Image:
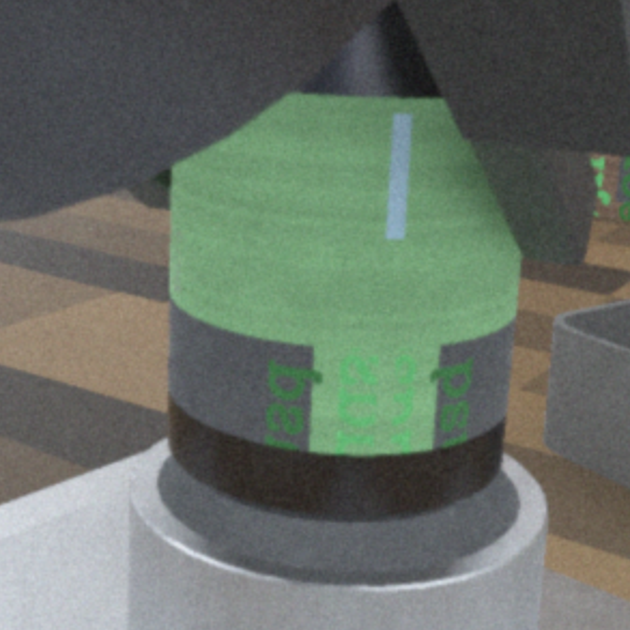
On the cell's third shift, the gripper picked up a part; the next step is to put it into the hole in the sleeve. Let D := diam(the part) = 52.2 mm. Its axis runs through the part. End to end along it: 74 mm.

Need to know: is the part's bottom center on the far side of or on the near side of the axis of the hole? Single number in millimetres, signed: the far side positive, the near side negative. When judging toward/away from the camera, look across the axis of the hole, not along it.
-2
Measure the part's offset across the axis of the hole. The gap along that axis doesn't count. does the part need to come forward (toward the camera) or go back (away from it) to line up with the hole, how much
back, 2 mm
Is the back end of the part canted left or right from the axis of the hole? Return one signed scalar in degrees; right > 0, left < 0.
0.0
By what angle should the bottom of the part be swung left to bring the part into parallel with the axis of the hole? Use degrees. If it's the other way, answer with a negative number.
0.0
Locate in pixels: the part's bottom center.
[333, 452]
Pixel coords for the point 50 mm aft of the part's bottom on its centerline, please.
[350, 137]
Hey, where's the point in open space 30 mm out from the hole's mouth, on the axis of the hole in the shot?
[346, 302]
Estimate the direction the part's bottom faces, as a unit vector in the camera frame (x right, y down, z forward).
[-0.03, 0.97, 0.24]
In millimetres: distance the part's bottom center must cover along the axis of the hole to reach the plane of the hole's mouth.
6 mm
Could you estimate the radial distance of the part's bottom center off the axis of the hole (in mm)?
2 mm
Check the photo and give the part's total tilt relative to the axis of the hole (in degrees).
0.0°
